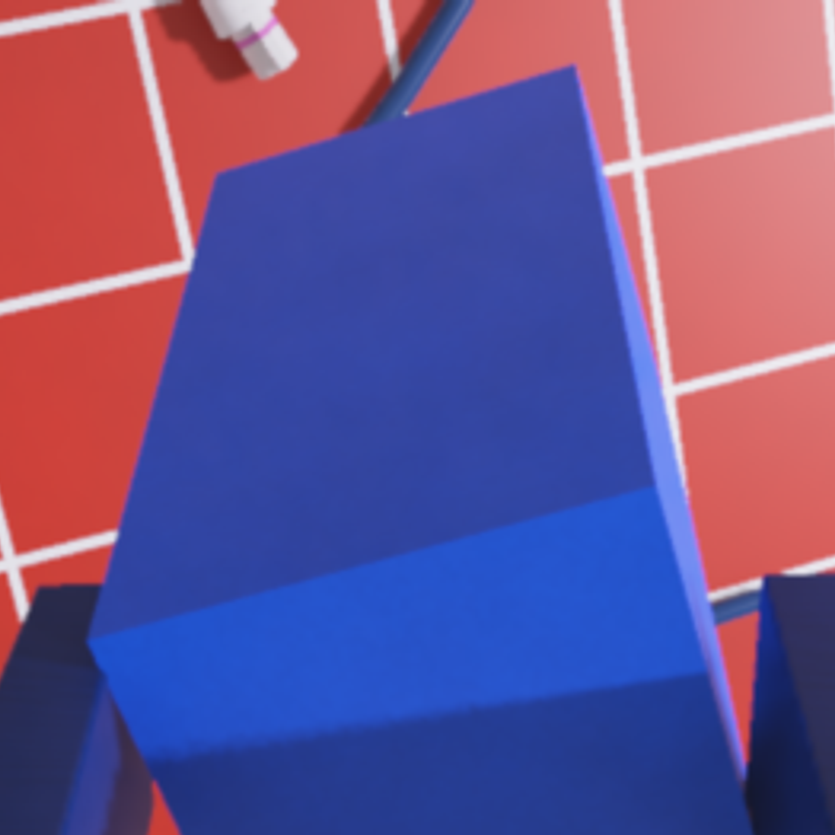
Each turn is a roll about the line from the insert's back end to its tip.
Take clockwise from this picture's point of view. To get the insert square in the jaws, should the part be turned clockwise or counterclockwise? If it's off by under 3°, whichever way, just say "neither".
clockwise
